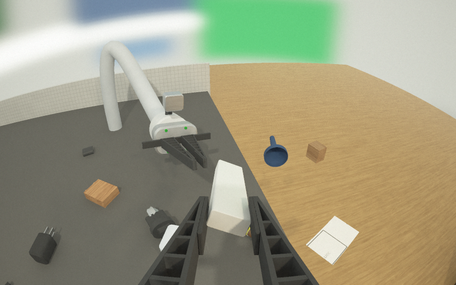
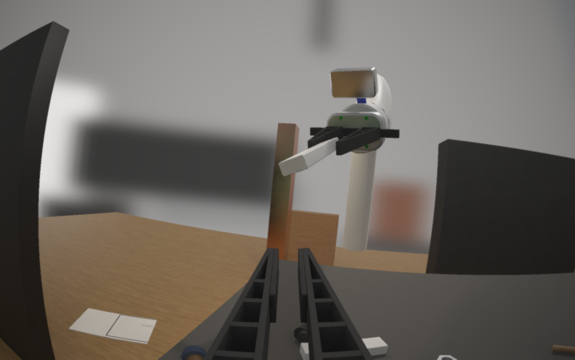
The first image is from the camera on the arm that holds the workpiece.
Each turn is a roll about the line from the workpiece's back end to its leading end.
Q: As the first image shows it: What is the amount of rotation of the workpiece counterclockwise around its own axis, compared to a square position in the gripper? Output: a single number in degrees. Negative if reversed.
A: -20
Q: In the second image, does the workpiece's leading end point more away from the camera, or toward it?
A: toward
